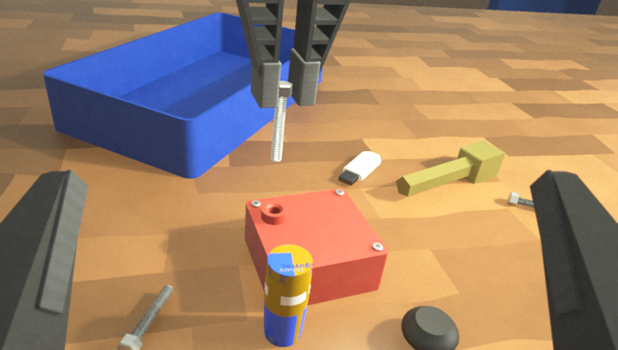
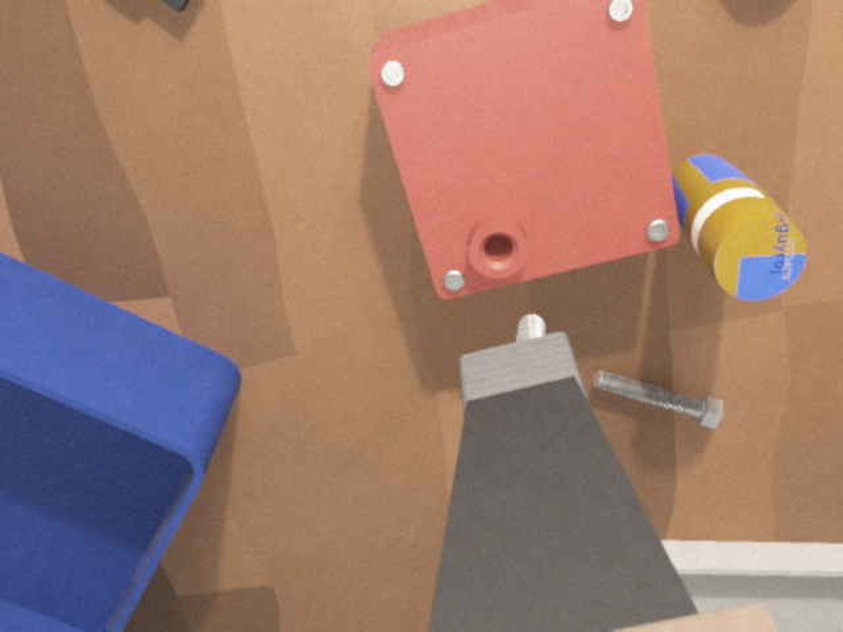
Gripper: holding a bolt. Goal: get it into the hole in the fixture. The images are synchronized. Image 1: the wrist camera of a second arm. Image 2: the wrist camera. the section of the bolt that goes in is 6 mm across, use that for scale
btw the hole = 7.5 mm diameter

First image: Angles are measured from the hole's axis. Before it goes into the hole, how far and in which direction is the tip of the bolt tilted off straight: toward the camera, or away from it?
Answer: 7° toward the camera
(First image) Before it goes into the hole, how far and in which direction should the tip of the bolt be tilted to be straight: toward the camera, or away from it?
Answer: 7° away from the camera
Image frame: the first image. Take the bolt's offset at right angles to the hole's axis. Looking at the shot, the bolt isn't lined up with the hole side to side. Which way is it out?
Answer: Left
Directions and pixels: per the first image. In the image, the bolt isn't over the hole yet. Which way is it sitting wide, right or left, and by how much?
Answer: Left, 1.3 mm
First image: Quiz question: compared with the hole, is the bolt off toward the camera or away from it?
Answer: Toward it
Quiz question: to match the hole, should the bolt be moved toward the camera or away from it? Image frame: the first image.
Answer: Away from it
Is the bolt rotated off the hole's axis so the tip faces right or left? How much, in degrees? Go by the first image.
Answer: 1° left
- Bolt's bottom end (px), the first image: [275, 159]
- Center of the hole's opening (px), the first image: [274, 208]
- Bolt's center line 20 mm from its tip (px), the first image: [278, 124]
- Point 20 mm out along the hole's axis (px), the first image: [276, 180]
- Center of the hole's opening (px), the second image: [498, 251]
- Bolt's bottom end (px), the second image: [531, 326]
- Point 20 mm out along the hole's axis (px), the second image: [503, 284]
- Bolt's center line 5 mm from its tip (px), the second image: [531, 336]
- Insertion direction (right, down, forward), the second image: [0.03, -0.47, 0.88]
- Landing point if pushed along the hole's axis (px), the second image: [519, 257]
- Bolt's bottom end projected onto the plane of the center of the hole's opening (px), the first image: [271, 214]
